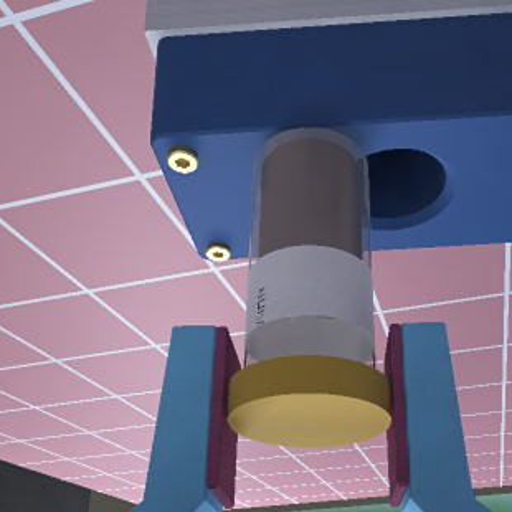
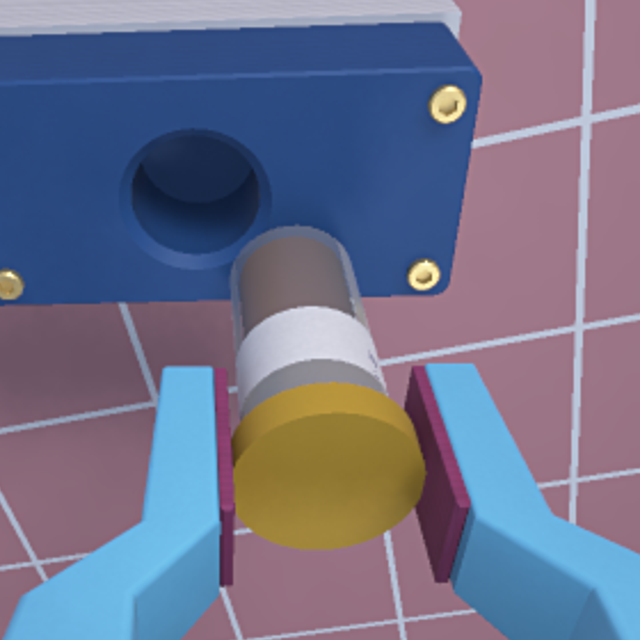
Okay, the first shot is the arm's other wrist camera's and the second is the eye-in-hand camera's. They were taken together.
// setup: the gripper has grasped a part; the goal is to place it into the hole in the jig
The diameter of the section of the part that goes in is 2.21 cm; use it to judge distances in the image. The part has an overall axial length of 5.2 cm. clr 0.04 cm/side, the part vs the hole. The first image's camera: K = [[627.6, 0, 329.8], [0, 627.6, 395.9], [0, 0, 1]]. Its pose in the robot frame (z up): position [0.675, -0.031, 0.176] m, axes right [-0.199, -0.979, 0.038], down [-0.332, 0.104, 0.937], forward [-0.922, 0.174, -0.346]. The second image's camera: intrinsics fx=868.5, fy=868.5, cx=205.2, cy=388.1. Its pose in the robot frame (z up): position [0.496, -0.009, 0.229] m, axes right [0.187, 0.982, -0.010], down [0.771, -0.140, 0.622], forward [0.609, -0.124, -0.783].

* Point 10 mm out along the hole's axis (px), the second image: [194, 230]
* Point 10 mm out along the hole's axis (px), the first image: [396, 233]
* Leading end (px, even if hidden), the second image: [290, 277]
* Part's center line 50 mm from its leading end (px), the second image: [324, 474]
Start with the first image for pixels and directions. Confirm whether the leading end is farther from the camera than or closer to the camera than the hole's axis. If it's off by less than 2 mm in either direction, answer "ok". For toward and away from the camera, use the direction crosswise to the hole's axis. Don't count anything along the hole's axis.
Closer
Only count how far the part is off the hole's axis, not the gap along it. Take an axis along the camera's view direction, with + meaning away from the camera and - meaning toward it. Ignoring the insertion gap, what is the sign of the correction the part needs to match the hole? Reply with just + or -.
+
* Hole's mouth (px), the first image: [393, 193]
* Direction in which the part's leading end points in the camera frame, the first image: [-0.01, -0.93, 0.37]
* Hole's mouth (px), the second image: [195, 202]
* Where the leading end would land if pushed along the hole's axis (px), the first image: [310, 153]
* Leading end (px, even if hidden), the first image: [310, 167]
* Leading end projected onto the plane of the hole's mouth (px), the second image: [289, 267]
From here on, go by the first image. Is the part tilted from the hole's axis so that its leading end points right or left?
Right
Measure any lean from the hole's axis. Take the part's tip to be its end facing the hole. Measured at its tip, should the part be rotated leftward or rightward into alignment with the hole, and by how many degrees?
Leftward, 2°
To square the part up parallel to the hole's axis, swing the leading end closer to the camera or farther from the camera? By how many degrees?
Closer, 1°
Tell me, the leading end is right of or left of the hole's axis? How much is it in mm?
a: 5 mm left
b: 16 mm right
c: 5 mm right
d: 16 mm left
d
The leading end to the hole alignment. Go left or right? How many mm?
Right, 16 mm
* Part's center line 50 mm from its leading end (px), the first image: [309, 410]
